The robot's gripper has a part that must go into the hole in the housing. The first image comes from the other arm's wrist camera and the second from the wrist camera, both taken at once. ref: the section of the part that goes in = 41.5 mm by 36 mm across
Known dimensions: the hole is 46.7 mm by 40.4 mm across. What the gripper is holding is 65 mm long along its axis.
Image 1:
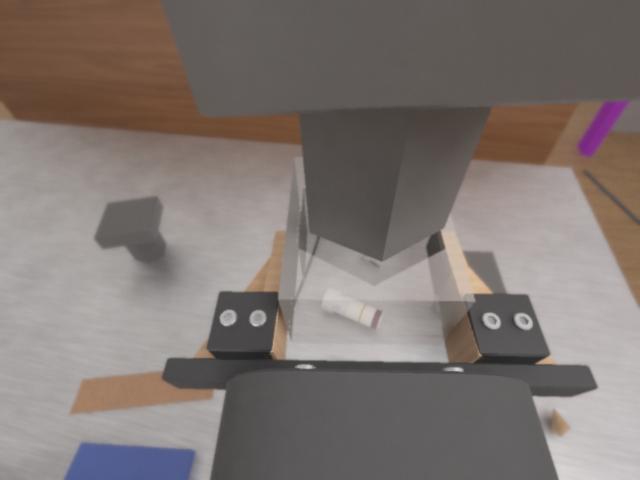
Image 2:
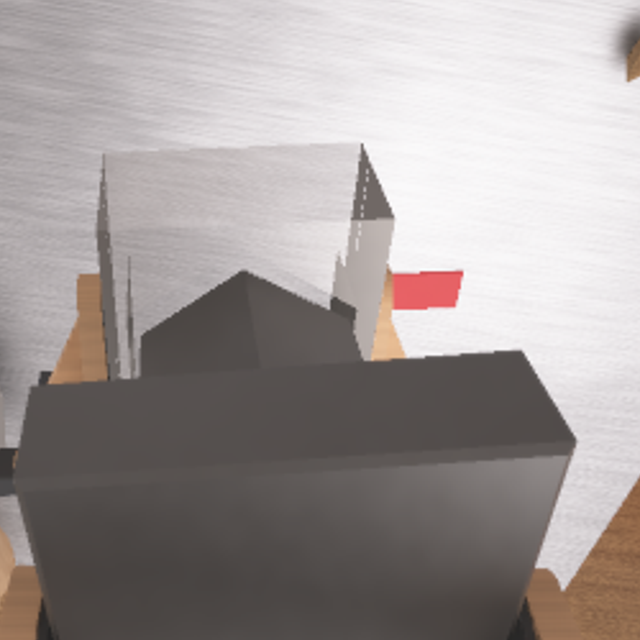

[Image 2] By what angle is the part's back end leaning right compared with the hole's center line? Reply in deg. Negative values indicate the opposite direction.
0

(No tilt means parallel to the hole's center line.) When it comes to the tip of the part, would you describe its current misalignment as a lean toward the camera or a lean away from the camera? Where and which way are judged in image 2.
Away

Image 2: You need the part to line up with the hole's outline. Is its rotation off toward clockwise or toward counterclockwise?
It's off toward counterclockwise.

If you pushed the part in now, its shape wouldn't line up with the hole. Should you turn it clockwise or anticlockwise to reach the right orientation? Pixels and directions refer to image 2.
Turn it clockwise.

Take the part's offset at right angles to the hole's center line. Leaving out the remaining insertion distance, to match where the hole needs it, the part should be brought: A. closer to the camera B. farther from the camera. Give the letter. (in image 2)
B
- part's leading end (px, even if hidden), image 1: (371, 205)
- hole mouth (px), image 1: (368, 216)
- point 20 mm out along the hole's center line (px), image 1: (375, 163)
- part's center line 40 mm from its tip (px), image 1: (390, 58)
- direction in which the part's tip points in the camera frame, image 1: [0.03, 0.64, 0.77]
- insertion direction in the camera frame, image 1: [0.03, 0.60, 0.80]
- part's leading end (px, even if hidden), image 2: (244, 377)
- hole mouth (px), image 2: (238, 370)
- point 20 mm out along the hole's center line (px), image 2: (247, 437)
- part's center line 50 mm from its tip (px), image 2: (271, 567)
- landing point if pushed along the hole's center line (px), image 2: (242, 366)
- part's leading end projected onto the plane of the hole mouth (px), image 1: (370, 214)

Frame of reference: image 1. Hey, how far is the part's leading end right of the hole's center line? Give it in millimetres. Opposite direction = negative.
0.5

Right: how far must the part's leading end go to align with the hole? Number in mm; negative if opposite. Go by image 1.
-0.5
